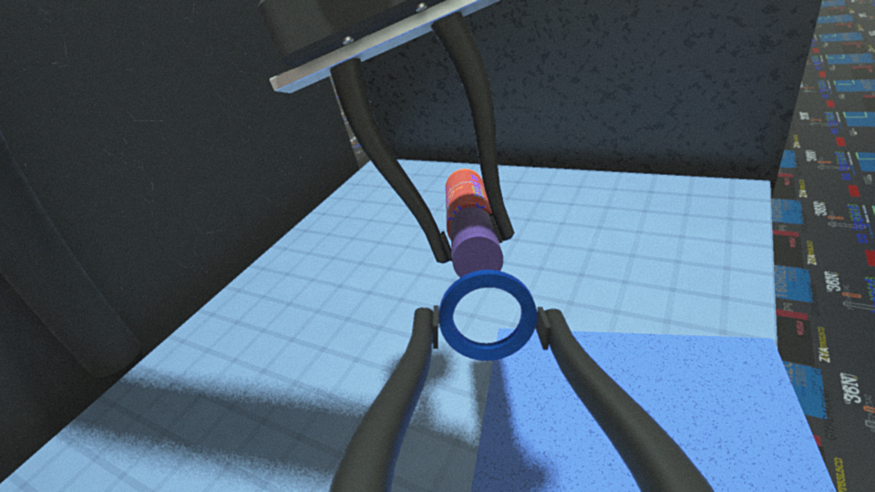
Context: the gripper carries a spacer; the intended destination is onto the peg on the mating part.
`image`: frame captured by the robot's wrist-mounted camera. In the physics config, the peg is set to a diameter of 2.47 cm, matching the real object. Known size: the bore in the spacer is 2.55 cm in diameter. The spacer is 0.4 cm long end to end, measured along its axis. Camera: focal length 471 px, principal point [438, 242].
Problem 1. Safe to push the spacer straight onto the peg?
Yes. It's lined up and straight, so push it straight on.
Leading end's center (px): [486, 313]
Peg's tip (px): [477, 260]
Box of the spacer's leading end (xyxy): [438, 269, 535, 354]
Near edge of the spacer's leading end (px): [479, 270]
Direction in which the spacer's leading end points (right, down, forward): [0.01, -0.35, 0.94]
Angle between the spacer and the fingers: 0.0°
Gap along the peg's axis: 51.9 mm
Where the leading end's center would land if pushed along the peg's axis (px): [477, 260]
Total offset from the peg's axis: 0.2 mm
